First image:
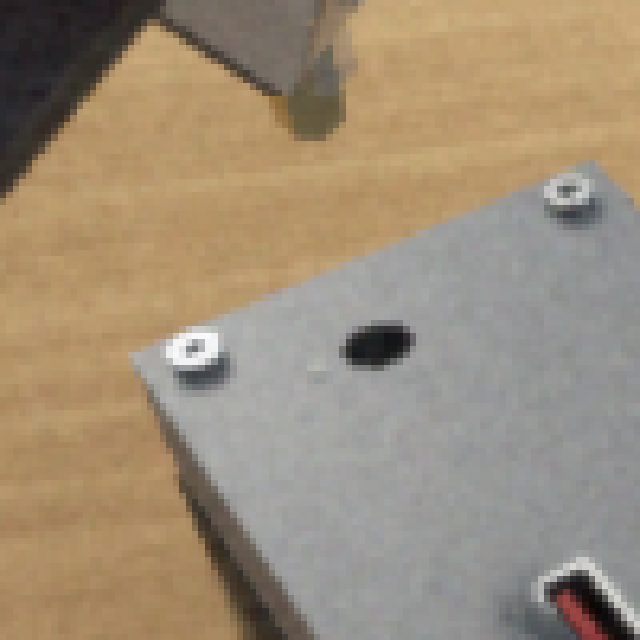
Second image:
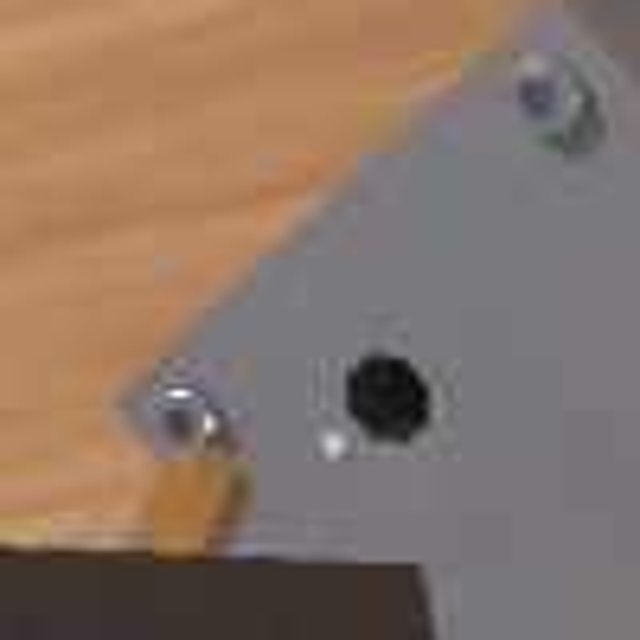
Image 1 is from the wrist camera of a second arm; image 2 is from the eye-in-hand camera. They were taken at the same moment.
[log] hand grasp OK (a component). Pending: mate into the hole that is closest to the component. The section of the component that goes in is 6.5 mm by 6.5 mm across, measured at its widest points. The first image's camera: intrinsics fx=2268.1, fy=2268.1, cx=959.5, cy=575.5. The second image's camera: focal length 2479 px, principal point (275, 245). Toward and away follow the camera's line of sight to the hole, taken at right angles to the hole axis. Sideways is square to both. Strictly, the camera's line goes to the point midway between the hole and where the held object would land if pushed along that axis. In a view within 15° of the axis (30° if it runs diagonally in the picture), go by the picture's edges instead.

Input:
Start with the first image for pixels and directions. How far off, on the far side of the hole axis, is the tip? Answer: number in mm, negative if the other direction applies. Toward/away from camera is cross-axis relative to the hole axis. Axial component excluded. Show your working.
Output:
The first image: tip at (311, 114), hole at (377, 345)
The second image: tip at (208, 481), hole at (387, 399)
Let g be the gap along the axis, d the offset away from the first image's camera, and s the offset to the right in the first image
s ≈ 0.6 mm
In the first image it looks 22.4 mm out along the axis: 0.79 g + 0.61 d = 22.4
In the second image it looks -2.4 mm across the axis (down is positive): -0.99 d + 0.16 s = -2.4
Solving: g = 26.4 mm, d = 2.5 mm
Answer: 2.5
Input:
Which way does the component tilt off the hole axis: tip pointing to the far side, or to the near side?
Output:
Far side
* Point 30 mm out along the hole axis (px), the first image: (300, 98)
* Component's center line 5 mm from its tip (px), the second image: (186, 525)
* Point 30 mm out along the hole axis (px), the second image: (193, 535)
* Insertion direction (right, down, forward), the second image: [0.47, -0.25, 0.84]
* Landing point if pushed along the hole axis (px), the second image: (378, 367)
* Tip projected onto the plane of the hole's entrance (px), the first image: (378, 329)
